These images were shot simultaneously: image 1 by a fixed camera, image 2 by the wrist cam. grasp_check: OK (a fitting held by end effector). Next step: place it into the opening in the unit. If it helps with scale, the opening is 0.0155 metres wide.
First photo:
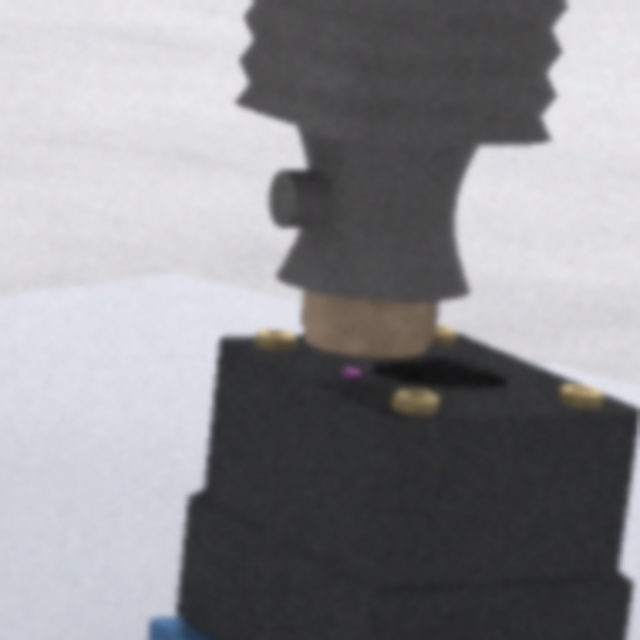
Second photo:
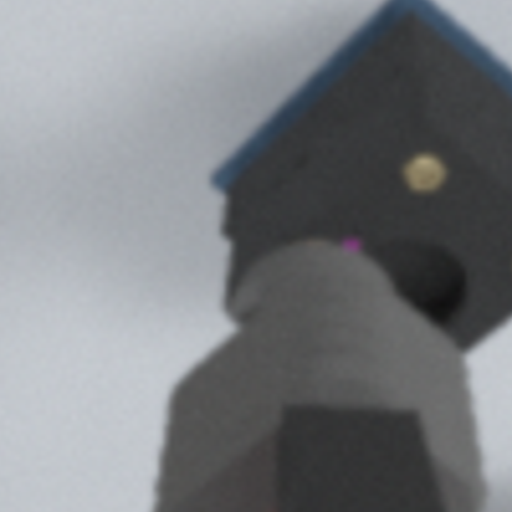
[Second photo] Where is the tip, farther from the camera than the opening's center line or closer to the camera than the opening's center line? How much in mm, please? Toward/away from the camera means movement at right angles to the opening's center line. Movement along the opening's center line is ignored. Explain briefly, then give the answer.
The second photo: tip at (315, 280), opening at (409, 290)
The first photo: tip at (365, 344), opening at (440, 372)
Let g be the gap along the axis, d the offset away from the second photo's camera, and s the offset to the right in the second photo
s ≈ -12.7 mm
In the second photo it looks -2.4 mm out along the axis: 0.6 g + 0.8 d + 0.05 s = -2.4
In the first photo it looks 2.2 mm out along the axis: 0.98 g - 0.04 d + 0.2 s = 2.2
Solving: g = 4.6 mm, d = -5.7 mm
Answer: 5.7 mm closer

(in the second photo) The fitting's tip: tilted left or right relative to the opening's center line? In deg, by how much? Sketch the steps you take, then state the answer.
Tip at (315, 280)
20 mm back along its center line: (315, 375)
If it were straight, that would be at (313, 376)
The difference has a component of 1.9 px right
At about 8.24 px/mm, that's 1.9 / 8.24 = 0.2 mm
Its tail end leans asin(0.2 / 20) = 1° that way, so its tip points left
Answer: 1 deg left

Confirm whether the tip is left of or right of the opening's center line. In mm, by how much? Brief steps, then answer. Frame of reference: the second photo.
Tip at (315, 280), opening at (409, 290)
Gap along the axis ≈ 4.6 mm
Pushed straight in, it lands at (315, 260)
Its miss has a component of 92.5 px left
Scale that way ≈ 7.26 px/mm
Offset = 92.5 / 7.26 = 12.7 mm
Answer: 12.7 mm left

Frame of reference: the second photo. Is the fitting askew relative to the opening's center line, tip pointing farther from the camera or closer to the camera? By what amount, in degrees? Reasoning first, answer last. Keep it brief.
If it were straight, the fitting would be seen about 36° from end-on
It's seen about 35° from end-on
Its tail end leans 36 - 35 = 1° closer to the camera, so its tip points farther from the camera
Answer: 1 deg farther
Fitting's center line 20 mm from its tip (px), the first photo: (386, 160)
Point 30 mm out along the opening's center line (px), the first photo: (473, 101)
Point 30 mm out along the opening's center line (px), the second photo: (422, 440)
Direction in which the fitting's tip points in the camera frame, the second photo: [0.08, -0.53, 0.85]
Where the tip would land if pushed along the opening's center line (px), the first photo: (361, 385)
